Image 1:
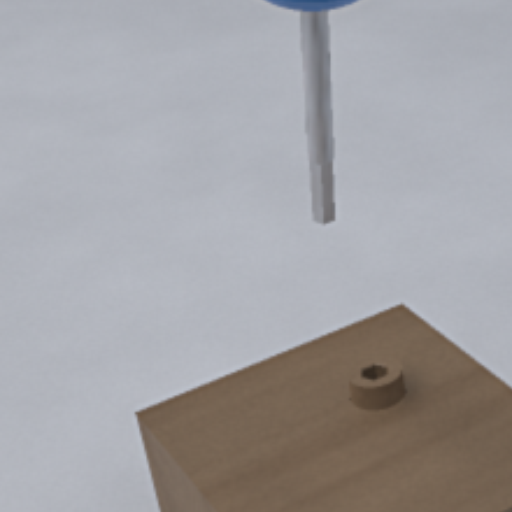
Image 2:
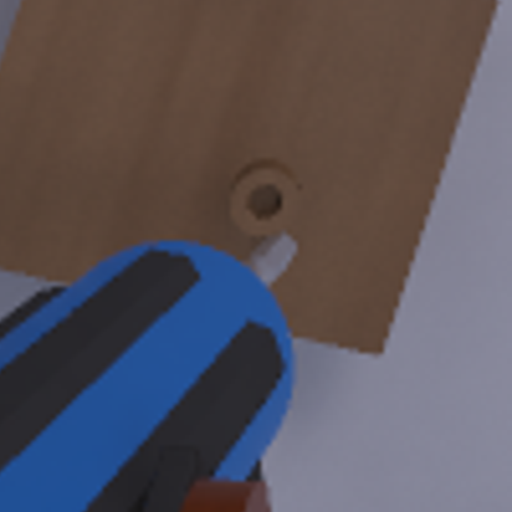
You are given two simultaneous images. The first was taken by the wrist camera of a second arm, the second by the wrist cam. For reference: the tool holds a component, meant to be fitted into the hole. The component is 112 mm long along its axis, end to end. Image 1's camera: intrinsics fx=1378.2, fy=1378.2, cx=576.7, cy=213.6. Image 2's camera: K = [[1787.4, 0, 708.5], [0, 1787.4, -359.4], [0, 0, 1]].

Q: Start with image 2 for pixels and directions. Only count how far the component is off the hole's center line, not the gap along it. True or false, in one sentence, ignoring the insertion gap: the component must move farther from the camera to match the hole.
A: True, it must move farther from the camera.

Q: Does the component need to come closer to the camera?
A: No.

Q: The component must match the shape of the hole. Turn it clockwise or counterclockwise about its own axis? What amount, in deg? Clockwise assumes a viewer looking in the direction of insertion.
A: Hard to tell from this view: somewhere between 18 degrees clockwise and 12 degrees counterclockwise. I'd look again from closer, or from another side.

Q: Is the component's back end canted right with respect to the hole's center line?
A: No

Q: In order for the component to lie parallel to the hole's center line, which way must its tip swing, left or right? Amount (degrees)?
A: Left, 14 degrees

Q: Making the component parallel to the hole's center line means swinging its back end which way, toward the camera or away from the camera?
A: Away

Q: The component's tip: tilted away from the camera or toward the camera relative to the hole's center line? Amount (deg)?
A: Away, 7 degrees

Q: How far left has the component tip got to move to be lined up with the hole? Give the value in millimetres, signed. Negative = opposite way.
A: +1.5

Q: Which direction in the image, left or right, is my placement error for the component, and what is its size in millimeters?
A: Right, 1.5 mm
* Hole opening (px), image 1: [374, 371]
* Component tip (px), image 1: [324, 217]
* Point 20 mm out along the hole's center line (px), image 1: [355, 245]
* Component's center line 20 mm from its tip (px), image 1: [317, 90]
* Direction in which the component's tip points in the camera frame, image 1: [-0.08, 0.76, 0.65]
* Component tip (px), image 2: [281, 248]
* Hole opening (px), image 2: [264, 203]
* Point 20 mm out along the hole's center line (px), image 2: [266, 265]
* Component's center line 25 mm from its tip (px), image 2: [213, 321]
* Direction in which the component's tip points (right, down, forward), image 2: [-0.01, 0.09, 1.00]
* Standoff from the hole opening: 25.4 mm
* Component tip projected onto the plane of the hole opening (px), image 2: [277, 171]
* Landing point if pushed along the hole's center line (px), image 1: [350, 381]
